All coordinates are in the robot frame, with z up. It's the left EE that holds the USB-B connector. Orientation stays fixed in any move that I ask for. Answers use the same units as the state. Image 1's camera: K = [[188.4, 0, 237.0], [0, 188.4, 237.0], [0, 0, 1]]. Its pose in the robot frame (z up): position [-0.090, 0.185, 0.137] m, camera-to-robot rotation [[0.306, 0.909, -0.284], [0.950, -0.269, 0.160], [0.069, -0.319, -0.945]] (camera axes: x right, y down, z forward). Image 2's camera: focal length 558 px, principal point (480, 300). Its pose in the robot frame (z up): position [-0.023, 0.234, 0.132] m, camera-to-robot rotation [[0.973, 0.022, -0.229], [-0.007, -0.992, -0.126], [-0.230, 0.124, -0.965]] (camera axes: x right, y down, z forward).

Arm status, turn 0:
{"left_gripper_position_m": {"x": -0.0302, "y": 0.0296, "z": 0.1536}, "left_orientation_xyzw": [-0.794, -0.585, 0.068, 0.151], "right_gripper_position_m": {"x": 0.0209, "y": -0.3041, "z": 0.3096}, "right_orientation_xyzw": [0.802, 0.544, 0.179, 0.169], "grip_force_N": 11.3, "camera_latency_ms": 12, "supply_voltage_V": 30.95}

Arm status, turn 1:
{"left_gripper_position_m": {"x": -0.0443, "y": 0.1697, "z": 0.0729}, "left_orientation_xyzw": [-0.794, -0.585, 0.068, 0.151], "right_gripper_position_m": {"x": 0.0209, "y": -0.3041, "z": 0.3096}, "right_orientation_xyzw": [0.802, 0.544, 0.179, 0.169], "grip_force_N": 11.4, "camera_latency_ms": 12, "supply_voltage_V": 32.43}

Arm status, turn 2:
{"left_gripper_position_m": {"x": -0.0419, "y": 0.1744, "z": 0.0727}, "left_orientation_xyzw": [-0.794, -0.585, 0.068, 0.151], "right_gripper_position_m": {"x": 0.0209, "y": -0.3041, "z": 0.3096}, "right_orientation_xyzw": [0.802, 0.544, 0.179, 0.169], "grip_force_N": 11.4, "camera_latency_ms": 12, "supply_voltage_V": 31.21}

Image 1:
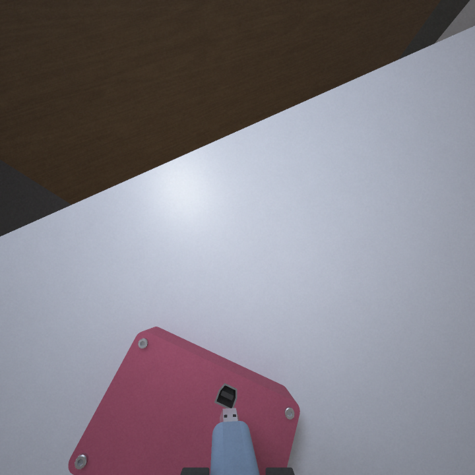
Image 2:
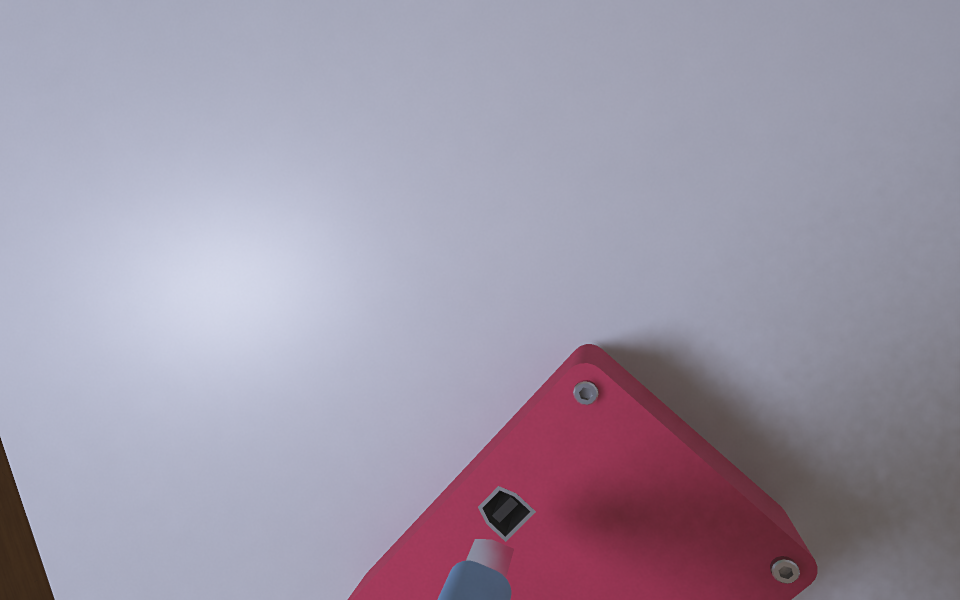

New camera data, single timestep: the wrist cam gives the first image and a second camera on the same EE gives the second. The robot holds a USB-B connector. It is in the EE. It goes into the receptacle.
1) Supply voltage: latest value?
31.21 V

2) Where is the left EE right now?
{"x": -0.0419, "y": 0.1744, "z": 0.0727}

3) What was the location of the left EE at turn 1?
{"x": -0.0443, "y": 0.1697, "z": 0.0729}
